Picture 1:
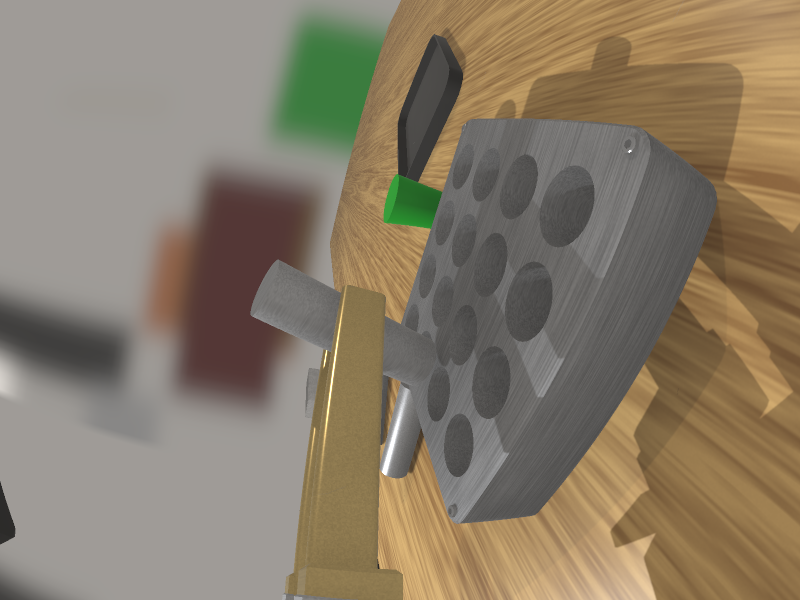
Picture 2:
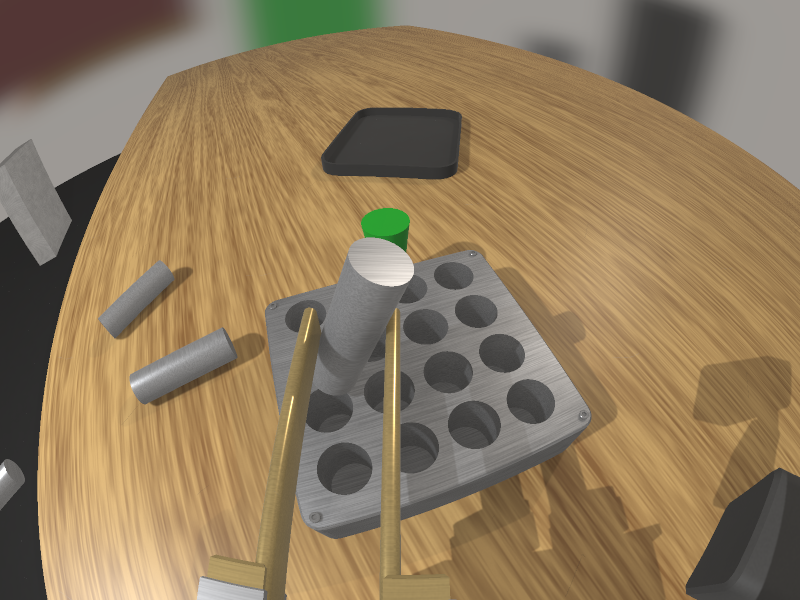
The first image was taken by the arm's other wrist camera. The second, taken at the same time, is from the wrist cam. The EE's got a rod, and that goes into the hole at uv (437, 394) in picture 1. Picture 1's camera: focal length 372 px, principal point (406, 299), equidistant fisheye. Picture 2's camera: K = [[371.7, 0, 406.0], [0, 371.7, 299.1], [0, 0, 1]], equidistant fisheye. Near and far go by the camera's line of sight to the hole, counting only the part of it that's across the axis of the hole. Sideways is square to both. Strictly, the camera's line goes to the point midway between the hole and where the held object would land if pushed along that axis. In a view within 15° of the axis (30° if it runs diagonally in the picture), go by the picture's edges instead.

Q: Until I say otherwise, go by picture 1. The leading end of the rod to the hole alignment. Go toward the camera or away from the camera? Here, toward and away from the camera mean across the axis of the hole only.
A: toward
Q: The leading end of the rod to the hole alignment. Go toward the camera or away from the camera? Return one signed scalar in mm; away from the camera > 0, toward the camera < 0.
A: -5
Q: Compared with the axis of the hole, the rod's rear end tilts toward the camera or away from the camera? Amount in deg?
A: 18° toward
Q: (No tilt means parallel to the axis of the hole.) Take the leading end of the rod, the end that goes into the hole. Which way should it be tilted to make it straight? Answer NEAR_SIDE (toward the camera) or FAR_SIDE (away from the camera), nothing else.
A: NEAR_SIDE
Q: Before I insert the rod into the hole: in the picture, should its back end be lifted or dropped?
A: Dropped
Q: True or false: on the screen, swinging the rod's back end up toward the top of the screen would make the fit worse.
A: True
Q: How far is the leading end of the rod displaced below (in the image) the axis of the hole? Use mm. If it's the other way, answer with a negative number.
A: -12
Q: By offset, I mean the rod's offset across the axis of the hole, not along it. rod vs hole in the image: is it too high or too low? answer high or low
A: high
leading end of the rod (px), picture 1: (418, 361)
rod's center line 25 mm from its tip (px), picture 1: (369, 338)
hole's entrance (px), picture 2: (327, 409)
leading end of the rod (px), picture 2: (333, 374)
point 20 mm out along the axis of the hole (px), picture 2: (317, 386)
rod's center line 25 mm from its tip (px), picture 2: (346, 342)
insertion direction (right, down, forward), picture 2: [0.02, 0.68, 0.74]
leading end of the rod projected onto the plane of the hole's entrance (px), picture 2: (337, 383)
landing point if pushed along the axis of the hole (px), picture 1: (436, 363)
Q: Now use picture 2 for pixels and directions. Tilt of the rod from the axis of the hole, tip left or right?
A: left
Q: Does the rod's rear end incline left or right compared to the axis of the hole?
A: right
